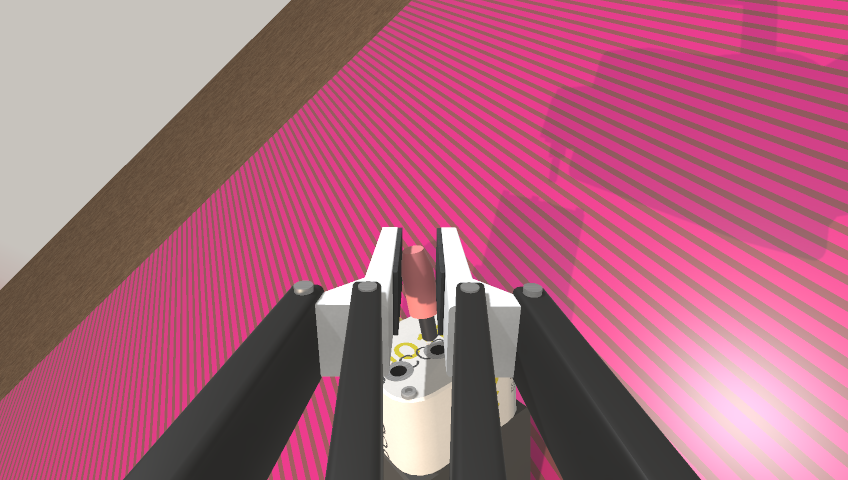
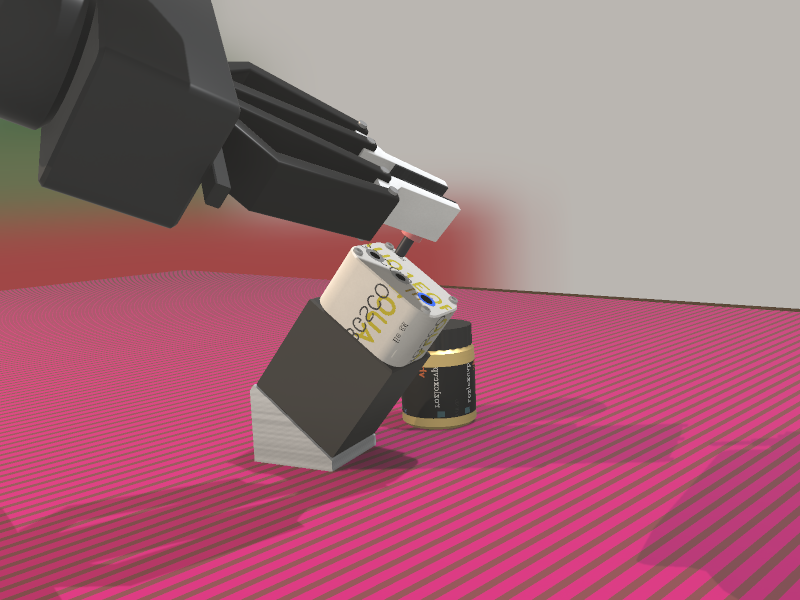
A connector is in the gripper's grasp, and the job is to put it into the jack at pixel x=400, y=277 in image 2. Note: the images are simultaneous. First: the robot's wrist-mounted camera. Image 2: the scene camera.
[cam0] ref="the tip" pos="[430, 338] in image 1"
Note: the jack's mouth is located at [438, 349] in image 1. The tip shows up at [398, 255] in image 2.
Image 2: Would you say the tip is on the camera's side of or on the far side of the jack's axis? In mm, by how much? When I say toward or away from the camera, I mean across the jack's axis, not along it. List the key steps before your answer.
Image 2: tip at [398, 255], jack at [400, 277]
Image 1: tip at [430, 338], jack at [438, 349]
Let g be the gap along the axis, d the offset away from image 2's camera, and s the offset to the right in image 2
s ≈ -6.6 mm
In image 2 it looks 8.5 mm out along the axis: 0.93 g + 0.36 d = 8.5
In image 1 it looks -2.3 mm across the axis (right is positive): -0.8 d + 0.6 s = -2.3
Solving: g = 9.9 mm, d = -2.1 mm
Final answer: 2.1 mm to the camera's side

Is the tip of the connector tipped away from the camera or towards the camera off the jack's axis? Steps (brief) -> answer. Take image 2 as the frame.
If it were straight, the connector would be seen about 70° from end-on
It's seen about 76° from end-on
Its rear end leans 76 - 70 = 6° away from the camera, so its tip points towards the camera
Final answer: towards

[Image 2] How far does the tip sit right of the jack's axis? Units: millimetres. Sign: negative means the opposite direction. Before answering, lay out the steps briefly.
Tip at [398, 255], jack at [400, 277]
Gap along the axis ≈ 9.9 mm
Pushed straight in, it lands at [388, 270]
Its miss has a component of 13.5 px left
Scale that way ≈ 2.03 px/mm
Offset = 13.5 / 2.03 = 6.7 mm
Final answer: -6.7
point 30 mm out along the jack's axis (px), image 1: [431, 277]
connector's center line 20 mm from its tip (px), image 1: [420, 287]
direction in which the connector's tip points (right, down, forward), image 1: [0.17, 0.92, 0.34]
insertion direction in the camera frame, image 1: [0.08, 0.92, 0.39]
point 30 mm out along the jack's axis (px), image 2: [432, 228]
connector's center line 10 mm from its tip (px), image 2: [409, 238]
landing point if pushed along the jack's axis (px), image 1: [432, 361]

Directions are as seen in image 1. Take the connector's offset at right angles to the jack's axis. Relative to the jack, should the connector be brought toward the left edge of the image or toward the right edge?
It should be brought toward the right edge.

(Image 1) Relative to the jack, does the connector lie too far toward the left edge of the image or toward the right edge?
It lies too far toward the left edge.
